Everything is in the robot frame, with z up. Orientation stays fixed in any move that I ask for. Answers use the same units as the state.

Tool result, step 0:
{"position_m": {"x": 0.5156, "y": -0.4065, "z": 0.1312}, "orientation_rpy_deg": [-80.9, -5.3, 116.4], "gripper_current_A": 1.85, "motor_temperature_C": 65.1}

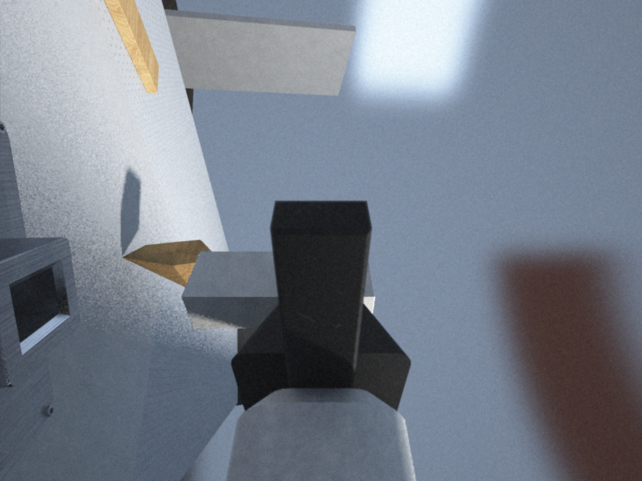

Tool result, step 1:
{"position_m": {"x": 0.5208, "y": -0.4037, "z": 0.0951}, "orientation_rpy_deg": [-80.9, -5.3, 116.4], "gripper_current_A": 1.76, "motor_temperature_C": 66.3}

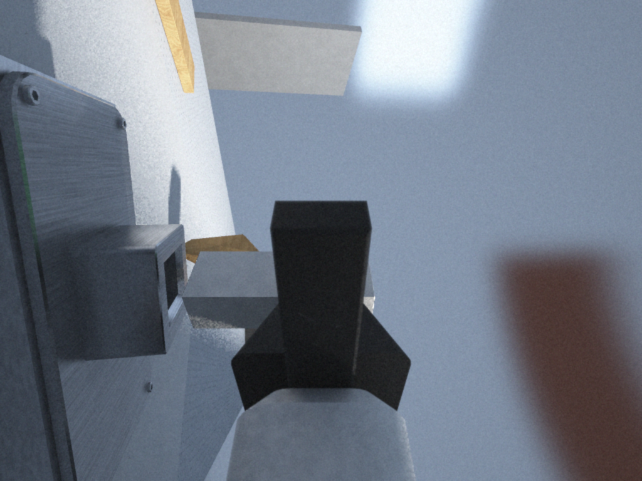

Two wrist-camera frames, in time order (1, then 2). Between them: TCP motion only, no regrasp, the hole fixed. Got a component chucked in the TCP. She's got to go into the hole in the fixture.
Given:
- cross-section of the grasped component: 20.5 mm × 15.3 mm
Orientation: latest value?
[-80.9, -5.3, 116.4]
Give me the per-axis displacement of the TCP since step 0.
{"x": 0.0052, "y": 0.0028, "z": -0.0361}
